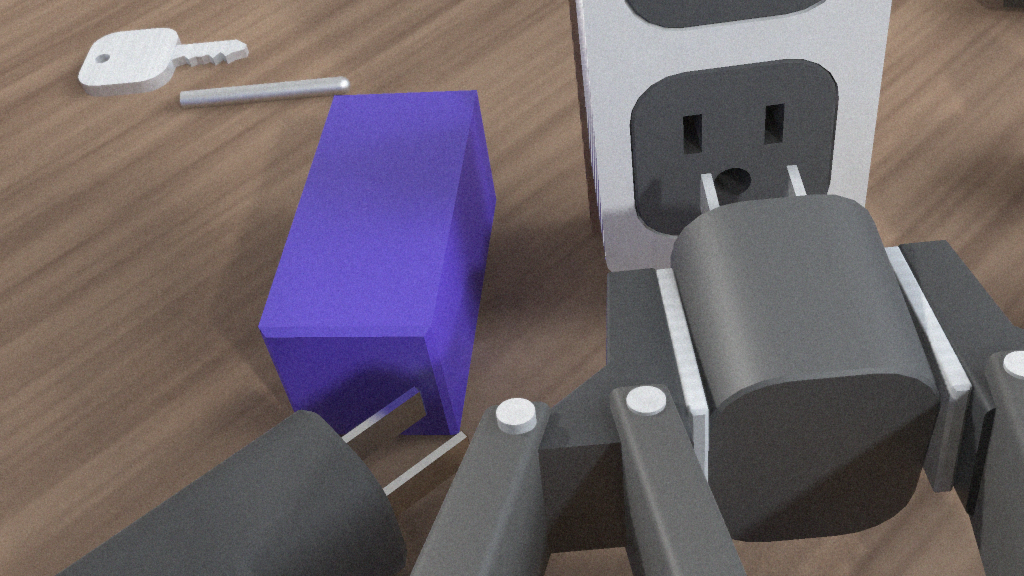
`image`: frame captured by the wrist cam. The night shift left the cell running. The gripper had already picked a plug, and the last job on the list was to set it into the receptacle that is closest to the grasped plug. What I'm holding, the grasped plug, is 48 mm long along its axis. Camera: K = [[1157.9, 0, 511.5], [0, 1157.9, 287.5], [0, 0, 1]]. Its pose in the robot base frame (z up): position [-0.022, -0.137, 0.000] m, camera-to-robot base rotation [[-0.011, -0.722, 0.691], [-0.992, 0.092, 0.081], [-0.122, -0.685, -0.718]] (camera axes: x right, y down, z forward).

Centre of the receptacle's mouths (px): (732, 154)
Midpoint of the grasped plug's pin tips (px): (744, 208)
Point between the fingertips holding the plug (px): (773, 307)
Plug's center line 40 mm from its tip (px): (802, 417)
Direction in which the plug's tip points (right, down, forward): [-0.05, -0.73, 0.68]
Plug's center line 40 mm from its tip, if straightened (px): (802, 414)
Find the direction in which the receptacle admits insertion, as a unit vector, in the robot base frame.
[1.00, 0.04, 0.00]
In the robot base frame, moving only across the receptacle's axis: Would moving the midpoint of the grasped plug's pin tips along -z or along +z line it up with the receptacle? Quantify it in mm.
+z, 2.0 mm
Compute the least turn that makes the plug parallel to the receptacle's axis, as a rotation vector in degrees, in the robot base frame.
[0, 1, 0]
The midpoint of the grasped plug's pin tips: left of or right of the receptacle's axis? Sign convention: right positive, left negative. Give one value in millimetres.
-0.5
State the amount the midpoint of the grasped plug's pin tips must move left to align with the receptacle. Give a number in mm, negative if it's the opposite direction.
-0.5
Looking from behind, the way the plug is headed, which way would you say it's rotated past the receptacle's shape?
Clockwise.
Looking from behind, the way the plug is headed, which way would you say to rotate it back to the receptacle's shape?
Counterclockwise.
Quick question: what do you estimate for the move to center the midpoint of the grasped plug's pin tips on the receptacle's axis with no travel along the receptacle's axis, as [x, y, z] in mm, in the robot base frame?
[0.0, 0.0, 2.0]
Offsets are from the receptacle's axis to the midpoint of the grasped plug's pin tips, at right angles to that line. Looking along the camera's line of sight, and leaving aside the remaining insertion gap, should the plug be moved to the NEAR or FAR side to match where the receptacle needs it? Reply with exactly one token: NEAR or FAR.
NEAR
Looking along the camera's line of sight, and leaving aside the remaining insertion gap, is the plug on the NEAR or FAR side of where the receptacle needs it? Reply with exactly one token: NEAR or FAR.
FAR
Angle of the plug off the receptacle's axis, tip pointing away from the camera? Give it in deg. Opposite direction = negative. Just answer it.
-1
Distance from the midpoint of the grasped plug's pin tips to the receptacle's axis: 2.0 mm
